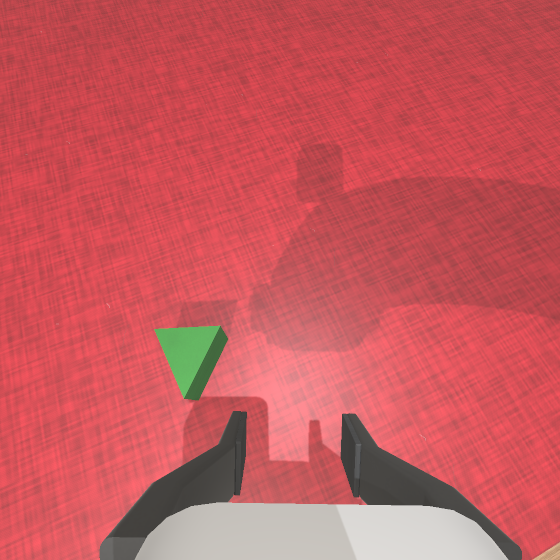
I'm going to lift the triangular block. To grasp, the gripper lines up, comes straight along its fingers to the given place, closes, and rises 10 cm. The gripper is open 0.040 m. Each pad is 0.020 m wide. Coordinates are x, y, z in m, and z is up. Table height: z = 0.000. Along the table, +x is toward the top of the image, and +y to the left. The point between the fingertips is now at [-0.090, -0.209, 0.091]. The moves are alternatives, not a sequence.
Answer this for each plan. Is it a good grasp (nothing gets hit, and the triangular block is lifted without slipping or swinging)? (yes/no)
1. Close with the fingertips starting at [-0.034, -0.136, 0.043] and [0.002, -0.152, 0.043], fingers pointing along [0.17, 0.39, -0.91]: no
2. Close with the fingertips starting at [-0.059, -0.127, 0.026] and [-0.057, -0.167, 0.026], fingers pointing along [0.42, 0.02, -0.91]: yes
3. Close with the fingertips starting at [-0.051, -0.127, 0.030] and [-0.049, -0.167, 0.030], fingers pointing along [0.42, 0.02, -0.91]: yes
